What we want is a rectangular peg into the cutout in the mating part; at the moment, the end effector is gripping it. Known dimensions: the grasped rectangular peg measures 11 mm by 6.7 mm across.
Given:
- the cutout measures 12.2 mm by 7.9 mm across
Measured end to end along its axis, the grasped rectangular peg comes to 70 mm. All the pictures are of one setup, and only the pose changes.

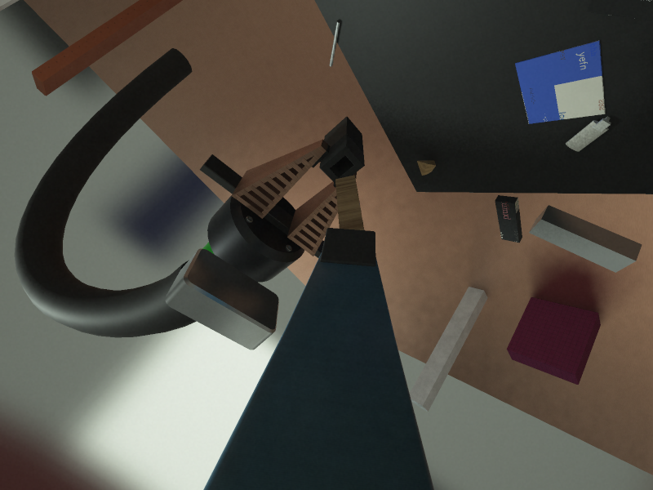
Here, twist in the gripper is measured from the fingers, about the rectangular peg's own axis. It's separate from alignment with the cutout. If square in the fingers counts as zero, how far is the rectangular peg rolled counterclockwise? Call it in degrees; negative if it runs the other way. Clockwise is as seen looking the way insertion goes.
14.3

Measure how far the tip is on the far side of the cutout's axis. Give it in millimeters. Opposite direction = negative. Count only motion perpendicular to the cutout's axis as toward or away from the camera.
4

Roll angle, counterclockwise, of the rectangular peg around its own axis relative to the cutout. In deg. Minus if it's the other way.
-29.5

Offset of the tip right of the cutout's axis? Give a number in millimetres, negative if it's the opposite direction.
3

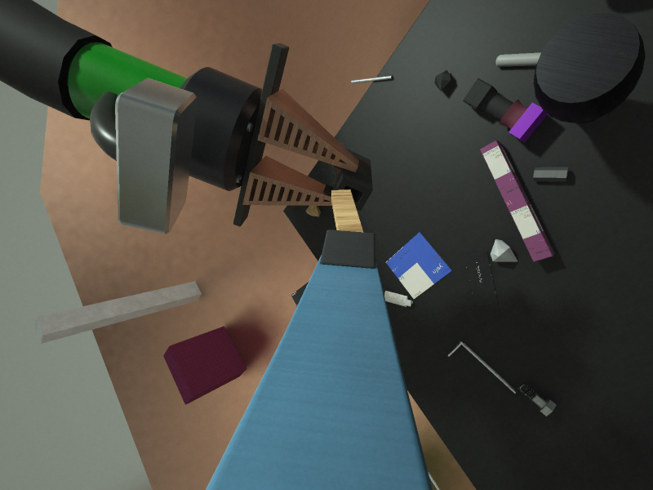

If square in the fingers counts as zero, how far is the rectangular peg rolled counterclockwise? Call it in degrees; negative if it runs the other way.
1.3

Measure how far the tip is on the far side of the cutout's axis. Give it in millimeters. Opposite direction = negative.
-7

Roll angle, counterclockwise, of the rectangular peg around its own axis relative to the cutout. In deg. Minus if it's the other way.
24.3

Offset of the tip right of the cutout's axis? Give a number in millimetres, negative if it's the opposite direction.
-7

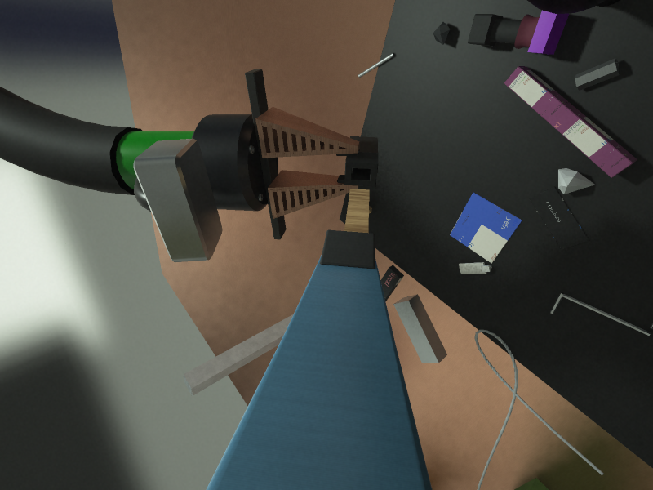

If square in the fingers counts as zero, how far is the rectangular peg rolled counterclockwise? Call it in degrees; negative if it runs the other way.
0.0

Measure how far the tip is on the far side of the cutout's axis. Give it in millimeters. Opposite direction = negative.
0

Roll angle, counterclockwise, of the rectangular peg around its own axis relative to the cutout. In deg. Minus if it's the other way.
0.0

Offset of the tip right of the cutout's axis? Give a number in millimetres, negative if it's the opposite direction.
0

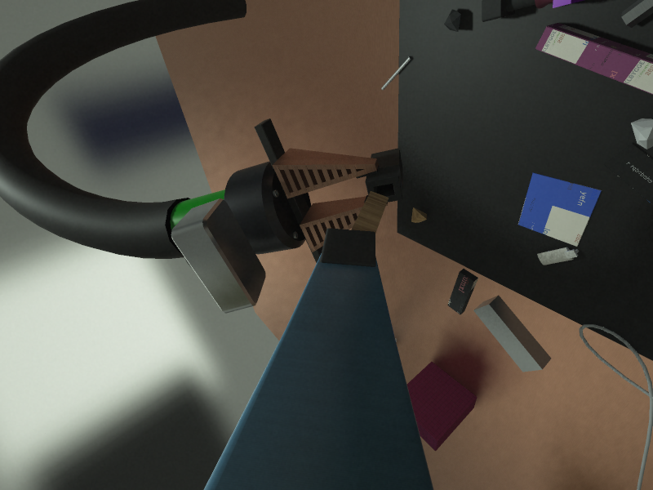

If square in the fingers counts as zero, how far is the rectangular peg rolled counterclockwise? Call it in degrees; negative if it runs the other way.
-12.6

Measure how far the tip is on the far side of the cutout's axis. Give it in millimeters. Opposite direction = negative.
-4

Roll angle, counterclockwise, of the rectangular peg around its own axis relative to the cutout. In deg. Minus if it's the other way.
-30.2

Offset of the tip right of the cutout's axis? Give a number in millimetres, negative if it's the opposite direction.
-3

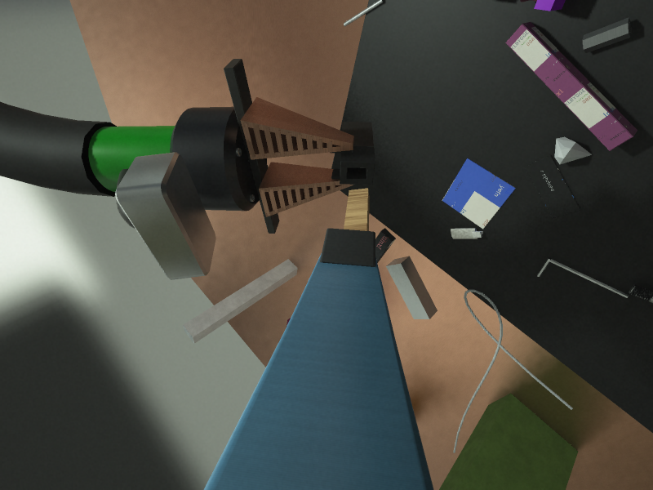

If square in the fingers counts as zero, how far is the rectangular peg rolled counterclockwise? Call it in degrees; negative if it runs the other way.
11.4

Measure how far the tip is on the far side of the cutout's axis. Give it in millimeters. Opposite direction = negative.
1

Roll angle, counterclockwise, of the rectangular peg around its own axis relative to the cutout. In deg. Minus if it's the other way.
11.4

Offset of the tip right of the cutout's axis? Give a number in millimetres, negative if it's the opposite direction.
1

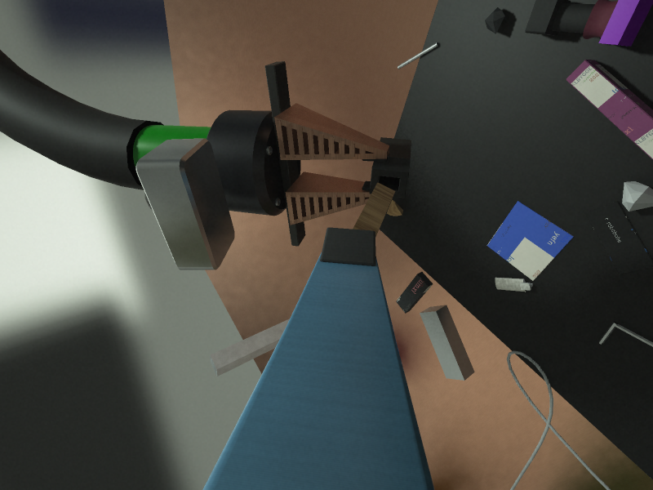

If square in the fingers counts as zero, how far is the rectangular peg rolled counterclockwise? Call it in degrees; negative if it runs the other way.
-19.4

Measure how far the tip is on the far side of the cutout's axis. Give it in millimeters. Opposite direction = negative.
2

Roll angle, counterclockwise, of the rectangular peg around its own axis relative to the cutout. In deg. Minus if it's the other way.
-18.9

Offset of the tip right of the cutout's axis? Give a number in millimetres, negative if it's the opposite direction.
-2

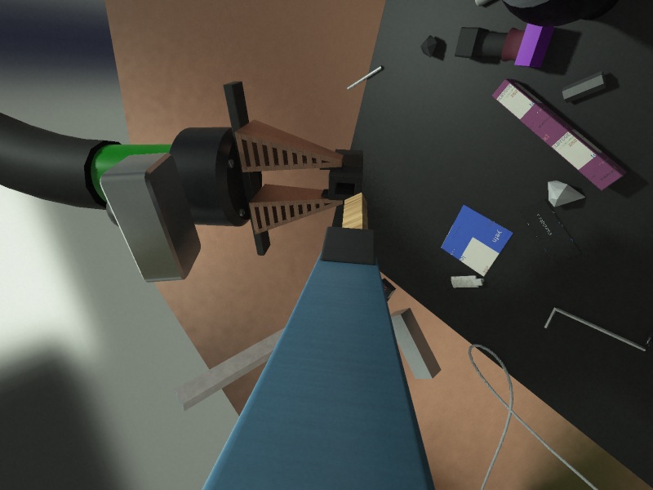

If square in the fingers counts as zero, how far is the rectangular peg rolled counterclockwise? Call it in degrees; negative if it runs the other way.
29.7

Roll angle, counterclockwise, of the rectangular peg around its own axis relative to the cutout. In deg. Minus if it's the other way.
29.8

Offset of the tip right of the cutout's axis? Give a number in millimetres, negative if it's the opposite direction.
7

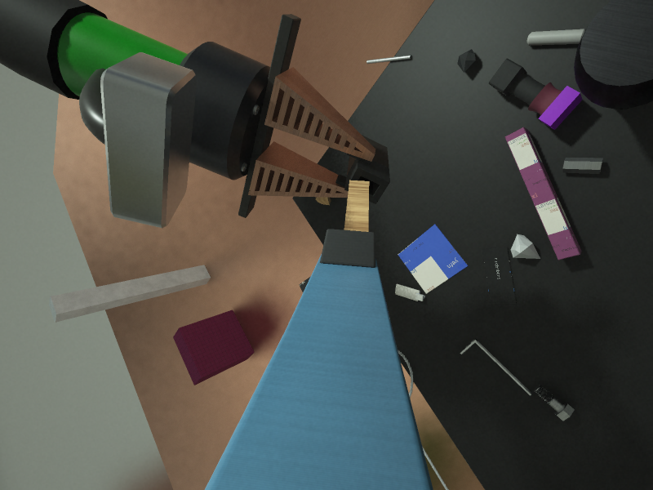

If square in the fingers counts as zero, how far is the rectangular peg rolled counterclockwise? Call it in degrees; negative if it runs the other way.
0.0

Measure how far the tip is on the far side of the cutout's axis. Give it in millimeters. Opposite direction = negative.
-2

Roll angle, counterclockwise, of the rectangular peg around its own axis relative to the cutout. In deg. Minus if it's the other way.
23.2

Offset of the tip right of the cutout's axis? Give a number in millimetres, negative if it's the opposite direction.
-5
